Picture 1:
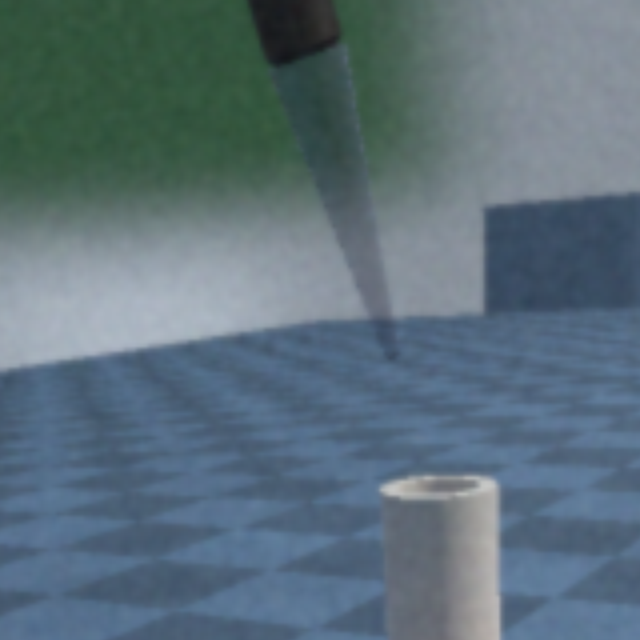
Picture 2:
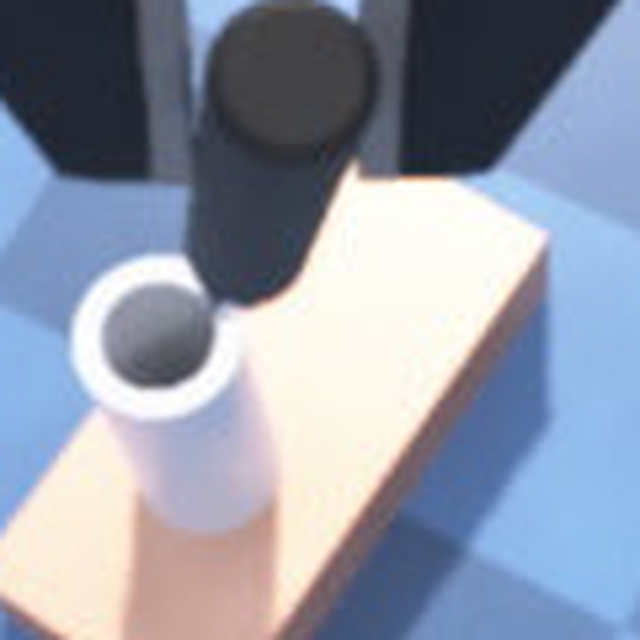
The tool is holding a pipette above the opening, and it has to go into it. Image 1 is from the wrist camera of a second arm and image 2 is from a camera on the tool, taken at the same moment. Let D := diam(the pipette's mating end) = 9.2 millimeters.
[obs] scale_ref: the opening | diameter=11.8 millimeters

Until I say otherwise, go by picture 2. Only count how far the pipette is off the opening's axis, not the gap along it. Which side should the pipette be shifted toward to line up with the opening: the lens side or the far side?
the far side
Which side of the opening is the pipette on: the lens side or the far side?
the lens side
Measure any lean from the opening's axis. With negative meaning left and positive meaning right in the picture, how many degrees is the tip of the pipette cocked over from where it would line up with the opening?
-4°
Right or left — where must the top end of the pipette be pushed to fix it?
It must be pushed to the left.
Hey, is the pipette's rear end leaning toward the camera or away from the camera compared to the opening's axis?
Toward
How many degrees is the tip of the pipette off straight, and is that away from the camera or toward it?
16°, away from the camera
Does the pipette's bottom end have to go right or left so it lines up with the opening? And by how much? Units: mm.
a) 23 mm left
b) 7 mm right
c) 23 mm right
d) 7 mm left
d
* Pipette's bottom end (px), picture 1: (392, 356)
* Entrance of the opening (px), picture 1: (438, 486)
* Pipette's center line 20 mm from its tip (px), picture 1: (347, 198)
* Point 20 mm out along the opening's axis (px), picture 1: (433, 339)
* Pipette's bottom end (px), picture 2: (228, 315)
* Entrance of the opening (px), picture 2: (157, 335)
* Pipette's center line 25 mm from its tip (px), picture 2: (240, 270)
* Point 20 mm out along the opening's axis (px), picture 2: (124, 254)
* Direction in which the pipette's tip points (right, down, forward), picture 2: [-0.07, 0.18, 0.98]
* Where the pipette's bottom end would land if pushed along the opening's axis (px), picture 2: (252, 388)
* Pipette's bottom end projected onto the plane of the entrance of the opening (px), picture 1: (399, 501)
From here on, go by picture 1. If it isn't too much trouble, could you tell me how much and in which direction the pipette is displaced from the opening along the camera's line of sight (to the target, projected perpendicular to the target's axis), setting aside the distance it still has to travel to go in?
9 mm toward the camera
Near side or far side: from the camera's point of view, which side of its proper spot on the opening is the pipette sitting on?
Near side
